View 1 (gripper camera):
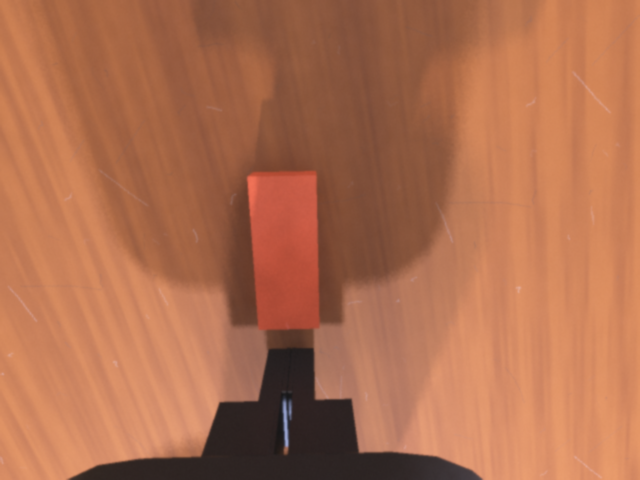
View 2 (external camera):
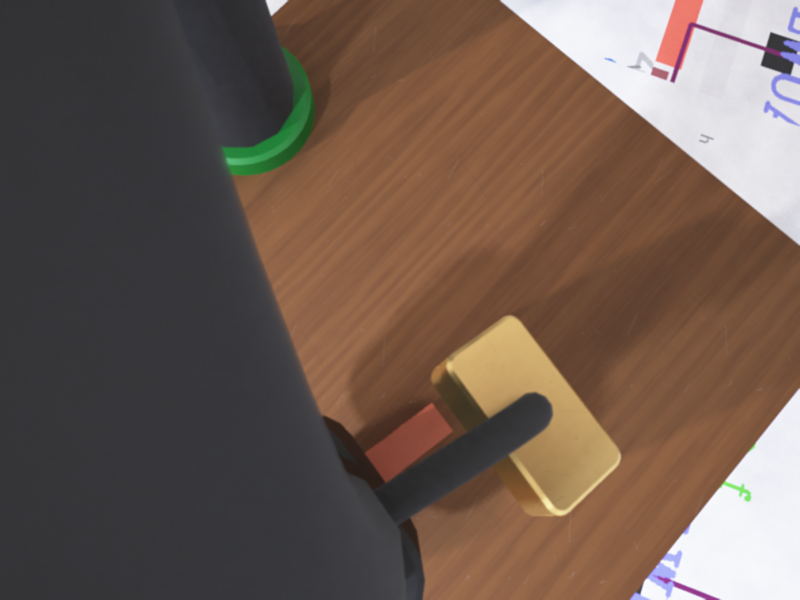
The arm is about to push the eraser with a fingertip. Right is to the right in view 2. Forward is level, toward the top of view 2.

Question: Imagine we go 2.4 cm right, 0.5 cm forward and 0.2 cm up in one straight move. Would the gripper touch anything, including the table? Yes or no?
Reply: Yes
